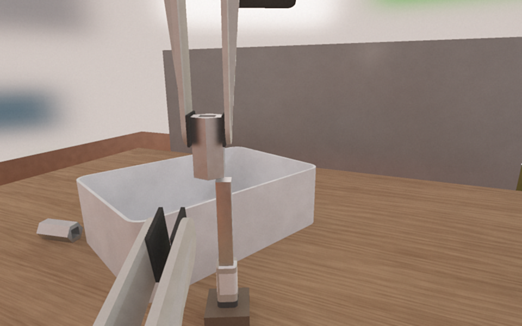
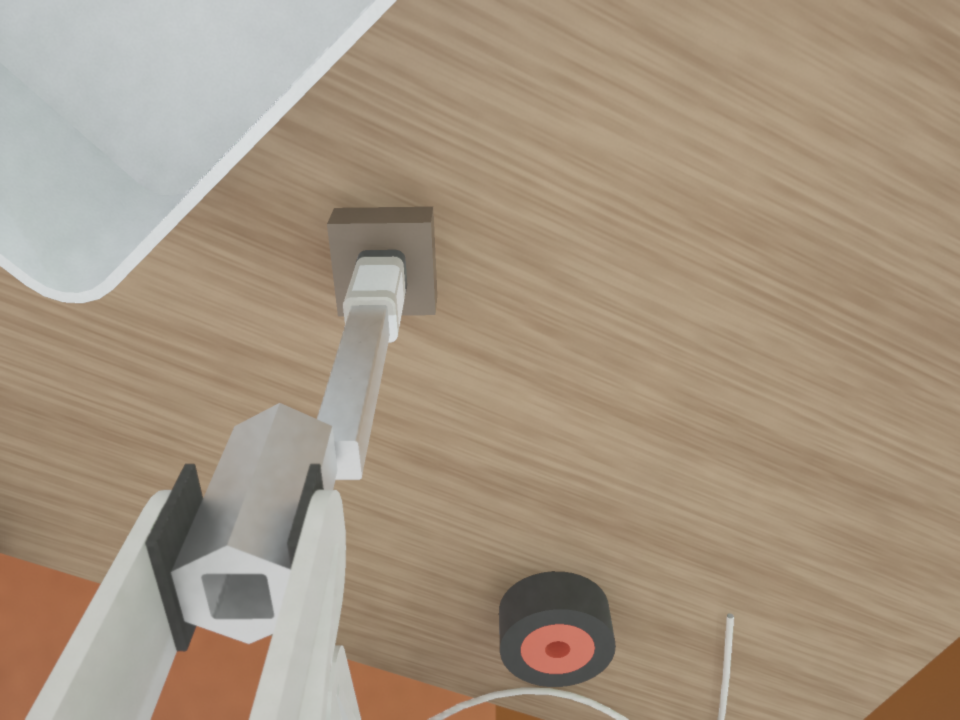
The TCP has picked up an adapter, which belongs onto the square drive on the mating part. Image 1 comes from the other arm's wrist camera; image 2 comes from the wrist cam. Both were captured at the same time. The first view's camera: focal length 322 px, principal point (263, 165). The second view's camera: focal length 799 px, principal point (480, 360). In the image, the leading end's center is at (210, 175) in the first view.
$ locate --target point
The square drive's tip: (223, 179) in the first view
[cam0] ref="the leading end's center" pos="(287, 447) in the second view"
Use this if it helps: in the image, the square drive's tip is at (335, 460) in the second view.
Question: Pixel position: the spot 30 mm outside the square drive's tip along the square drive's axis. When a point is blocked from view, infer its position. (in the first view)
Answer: (221, 131)
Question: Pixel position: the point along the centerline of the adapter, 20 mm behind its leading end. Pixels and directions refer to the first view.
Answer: (208, 144)
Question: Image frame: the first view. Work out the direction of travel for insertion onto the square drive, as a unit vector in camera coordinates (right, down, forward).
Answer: [0.00, 0.96, 0.27]
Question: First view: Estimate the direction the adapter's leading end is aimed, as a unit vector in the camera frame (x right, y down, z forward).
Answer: [0.00, 0.96, 0.28]
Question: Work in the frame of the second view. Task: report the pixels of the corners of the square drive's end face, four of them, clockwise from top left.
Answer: (308, 441), (357, 441), (362, 479), (314, 479)
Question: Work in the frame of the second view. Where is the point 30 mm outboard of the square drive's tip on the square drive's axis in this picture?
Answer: (307, 574)
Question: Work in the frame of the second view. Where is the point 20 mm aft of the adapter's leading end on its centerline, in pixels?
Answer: (263, 519)
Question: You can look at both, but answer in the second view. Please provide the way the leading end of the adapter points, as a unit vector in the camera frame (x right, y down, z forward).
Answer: [-0.01, -0.52, 0.86]
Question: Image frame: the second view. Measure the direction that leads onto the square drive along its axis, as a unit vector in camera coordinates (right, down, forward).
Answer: [0.00, -0.51, 0.86]
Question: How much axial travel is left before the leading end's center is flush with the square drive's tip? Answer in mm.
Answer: 1 mm
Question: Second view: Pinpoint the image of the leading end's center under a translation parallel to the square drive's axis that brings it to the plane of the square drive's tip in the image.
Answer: (288, 443)
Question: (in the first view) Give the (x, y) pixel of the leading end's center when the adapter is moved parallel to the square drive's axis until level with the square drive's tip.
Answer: (210, 177)
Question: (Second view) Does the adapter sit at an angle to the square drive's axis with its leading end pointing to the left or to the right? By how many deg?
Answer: 0°
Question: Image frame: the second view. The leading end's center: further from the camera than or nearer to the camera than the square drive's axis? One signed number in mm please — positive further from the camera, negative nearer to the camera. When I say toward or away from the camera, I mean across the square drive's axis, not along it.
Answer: -1
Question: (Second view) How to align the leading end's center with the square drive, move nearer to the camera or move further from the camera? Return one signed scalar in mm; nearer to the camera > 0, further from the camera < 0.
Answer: -1
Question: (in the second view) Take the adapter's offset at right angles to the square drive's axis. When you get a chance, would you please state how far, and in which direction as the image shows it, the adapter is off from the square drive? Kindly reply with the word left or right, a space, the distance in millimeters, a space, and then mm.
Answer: left 10 mm
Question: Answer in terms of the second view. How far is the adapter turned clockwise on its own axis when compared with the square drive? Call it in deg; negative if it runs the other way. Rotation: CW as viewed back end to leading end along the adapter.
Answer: +1
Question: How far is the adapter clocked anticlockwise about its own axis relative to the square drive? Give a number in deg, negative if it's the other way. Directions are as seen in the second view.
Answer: -1
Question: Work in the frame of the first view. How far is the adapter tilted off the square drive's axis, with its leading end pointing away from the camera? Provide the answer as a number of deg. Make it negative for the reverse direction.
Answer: 0
